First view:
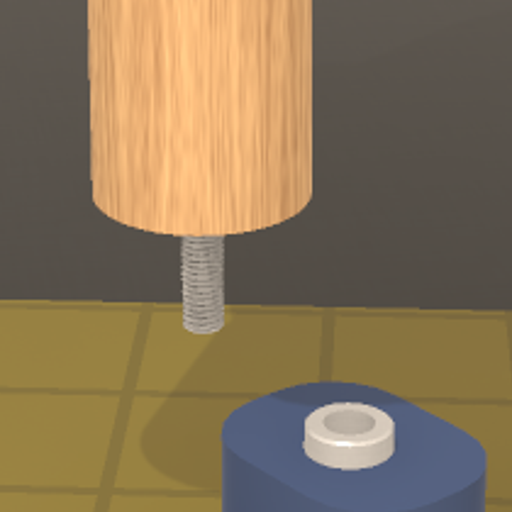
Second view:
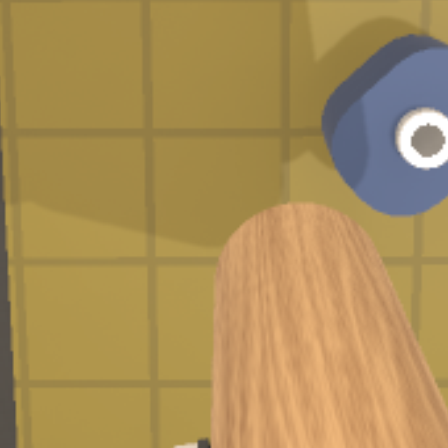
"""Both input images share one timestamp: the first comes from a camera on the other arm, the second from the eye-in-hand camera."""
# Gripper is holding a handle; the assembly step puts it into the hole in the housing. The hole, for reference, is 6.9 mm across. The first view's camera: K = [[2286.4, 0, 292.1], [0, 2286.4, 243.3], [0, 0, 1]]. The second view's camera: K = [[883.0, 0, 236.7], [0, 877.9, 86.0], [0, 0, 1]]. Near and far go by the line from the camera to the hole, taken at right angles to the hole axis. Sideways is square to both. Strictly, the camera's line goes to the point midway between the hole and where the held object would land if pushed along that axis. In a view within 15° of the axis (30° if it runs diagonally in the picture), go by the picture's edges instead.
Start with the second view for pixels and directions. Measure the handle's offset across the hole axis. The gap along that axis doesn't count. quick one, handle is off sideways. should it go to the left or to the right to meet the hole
to the right

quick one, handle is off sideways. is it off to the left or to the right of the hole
to the left

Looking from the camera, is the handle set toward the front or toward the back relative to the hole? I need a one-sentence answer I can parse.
It is set toward the back.

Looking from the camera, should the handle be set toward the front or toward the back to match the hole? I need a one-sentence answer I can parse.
It should be set toward the front.

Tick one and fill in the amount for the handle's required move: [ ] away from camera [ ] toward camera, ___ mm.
Toward camera, 8 mm
